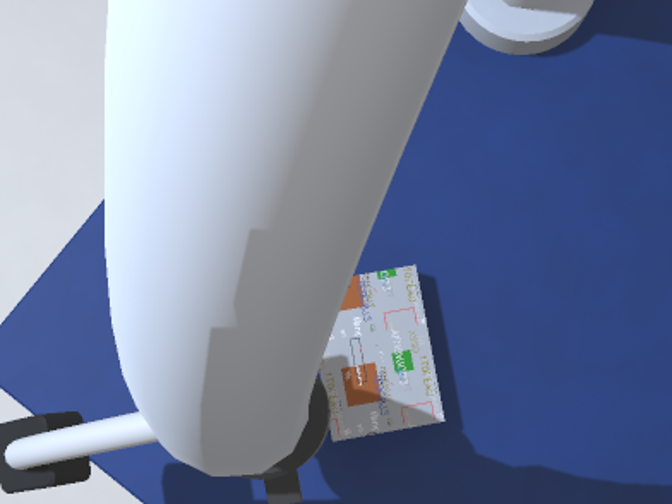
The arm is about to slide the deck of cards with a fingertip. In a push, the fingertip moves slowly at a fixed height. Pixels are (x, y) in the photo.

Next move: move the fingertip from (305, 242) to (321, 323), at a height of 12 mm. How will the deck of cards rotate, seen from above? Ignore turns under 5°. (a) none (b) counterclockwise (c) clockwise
b
